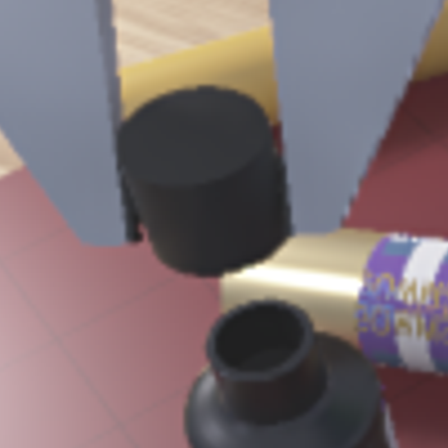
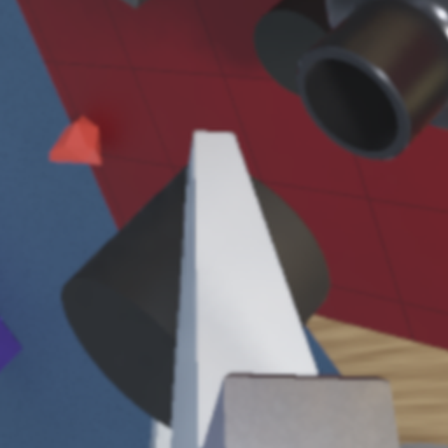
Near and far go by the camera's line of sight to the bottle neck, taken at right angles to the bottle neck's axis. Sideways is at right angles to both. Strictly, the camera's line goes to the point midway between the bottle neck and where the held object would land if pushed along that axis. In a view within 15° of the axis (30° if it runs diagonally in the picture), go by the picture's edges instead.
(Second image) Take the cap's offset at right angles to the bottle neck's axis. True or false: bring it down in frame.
False
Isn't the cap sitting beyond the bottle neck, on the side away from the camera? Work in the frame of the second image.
No
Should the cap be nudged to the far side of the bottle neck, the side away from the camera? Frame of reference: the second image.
Yes
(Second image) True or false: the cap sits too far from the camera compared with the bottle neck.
False
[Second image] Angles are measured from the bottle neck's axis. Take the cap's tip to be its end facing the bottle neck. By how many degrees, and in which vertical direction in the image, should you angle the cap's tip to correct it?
2° down
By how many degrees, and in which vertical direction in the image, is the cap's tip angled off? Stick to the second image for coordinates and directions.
2° up
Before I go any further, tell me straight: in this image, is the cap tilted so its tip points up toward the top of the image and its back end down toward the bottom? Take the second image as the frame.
Yes
